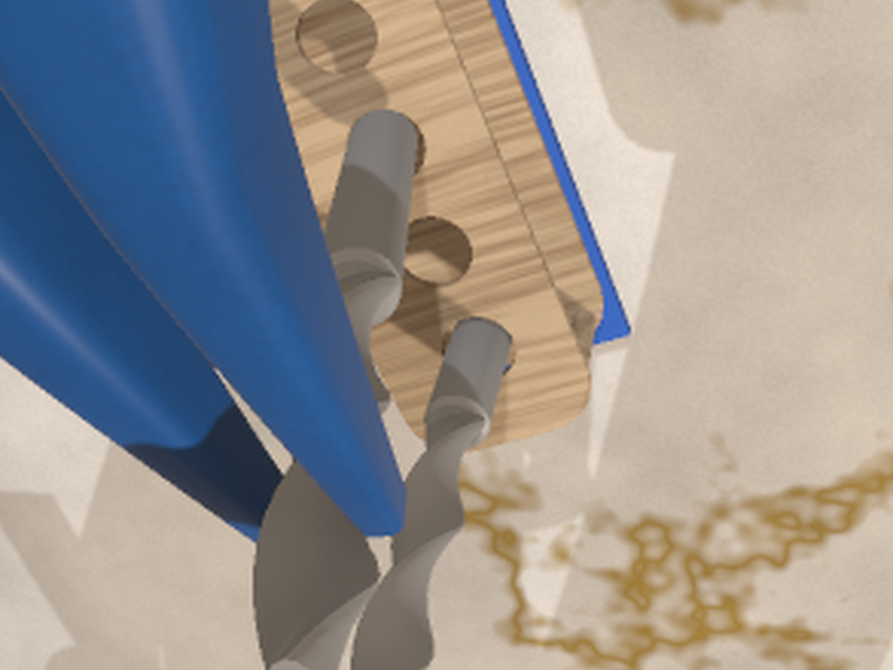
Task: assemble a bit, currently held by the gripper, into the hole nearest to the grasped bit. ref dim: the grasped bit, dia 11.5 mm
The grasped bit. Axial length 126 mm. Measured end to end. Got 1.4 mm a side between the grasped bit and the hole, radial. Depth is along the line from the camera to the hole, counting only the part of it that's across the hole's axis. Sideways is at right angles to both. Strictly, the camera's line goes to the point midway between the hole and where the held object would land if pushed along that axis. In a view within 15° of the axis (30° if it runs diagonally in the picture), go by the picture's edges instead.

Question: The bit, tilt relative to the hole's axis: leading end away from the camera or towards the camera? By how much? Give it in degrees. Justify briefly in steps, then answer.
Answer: Leading end at (383, 139)
50 mm back along its center line: (359, 268)
If it were straight, that would be at (294, 278)
The difference has a component of 38.6 px towards the camera
At about 6.54 px/mm, that's 38.6 / 6.54 = 5.9 mm
Its back end leans asin(5.9 / 50) = 7° that way, so its leading end points away from the camera
So: Away, 7°
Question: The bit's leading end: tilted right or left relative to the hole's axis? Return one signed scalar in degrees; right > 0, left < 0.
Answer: -8
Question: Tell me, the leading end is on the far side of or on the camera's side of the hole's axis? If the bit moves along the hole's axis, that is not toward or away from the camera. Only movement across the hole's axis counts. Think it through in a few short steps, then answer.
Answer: Leading end at (383, 139), hole at (385, 147)
Gap along the axis ≈ 5.9 mm
Pushed straight in, it lands at (391, 126)
Its miss has a component of 21.0 px towards the camera
Scale that way ≈ 5.29 px/mm
Offset = 21.0 / 5.29 = 4.0 mm
So: Camera's side
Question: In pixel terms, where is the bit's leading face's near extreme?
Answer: (397, 117)
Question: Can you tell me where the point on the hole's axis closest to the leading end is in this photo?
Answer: (377, 160)
